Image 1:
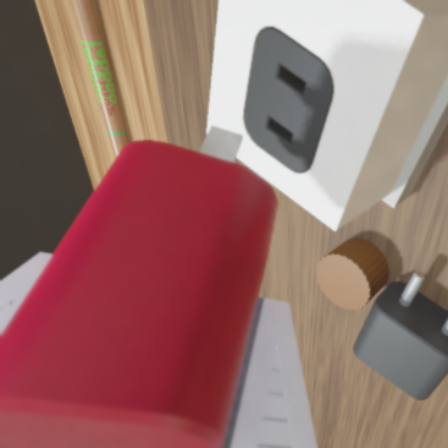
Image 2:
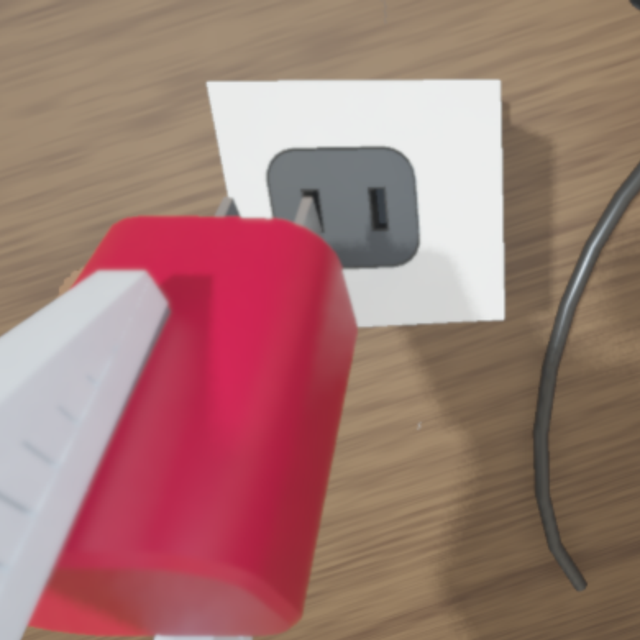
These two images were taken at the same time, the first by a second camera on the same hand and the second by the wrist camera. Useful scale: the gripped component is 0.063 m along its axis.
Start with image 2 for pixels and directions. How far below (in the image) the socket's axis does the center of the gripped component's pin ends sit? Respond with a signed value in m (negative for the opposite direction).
-0.0004

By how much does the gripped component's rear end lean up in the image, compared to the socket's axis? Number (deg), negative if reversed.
-33

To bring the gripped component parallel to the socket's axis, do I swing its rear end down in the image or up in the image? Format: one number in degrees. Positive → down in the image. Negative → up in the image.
-33

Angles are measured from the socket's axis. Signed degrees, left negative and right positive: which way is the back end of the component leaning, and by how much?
-6°

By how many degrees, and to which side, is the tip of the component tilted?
6° to the right
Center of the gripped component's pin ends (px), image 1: [226, 156]
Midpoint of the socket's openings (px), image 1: [284, 106]
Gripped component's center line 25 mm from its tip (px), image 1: [194, 238]
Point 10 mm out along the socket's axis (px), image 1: [254, 113]
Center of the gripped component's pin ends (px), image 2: [274, 212]
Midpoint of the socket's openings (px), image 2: [345, 210]
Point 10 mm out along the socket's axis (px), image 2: [339, 212]
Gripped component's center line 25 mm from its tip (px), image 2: [232, 322]
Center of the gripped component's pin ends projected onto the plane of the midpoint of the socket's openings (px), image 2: [295, 208]
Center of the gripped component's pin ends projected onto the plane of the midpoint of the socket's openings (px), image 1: [274, 140]

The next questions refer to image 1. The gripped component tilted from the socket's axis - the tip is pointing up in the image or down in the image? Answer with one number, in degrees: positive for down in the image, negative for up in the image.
-27
